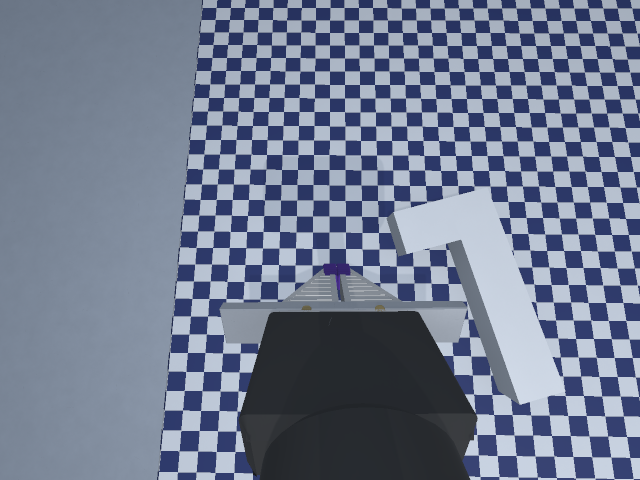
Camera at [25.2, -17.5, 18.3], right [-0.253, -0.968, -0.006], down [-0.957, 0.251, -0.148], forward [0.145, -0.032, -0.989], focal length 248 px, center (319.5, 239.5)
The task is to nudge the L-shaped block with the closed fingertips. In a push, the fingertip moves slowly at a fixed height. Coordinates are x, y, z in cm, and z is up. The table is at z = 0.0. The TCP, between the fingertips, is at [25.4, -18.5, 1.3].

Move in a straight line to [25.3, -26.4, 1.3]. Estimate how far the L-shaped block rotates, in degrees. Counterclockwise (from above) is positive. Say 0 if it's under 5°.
-18

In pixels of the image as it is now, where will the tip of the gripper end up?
[445, 243]

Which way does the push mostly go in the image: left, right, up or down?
right

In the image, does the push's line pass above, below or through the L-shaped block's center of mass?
Above it
